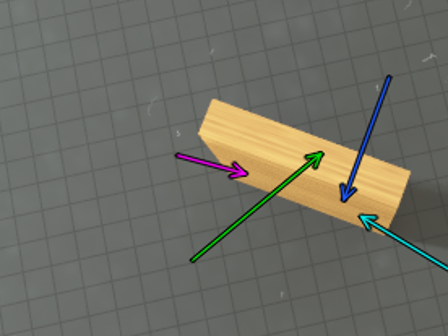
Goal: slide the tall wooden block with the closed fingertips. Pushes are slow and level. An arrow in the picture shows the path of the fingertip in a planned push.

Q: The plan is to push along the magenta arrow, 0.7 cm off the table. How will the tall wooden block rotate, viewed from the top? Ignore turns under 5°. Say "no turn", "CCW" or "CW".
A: no turn

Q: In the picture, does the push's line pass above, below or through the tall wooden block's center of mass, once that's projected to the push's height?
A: Through it

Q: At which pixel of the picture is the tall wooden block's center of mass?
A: [309, 175]

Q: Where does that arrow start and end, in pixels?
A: From [177, 155] to [245, 173]
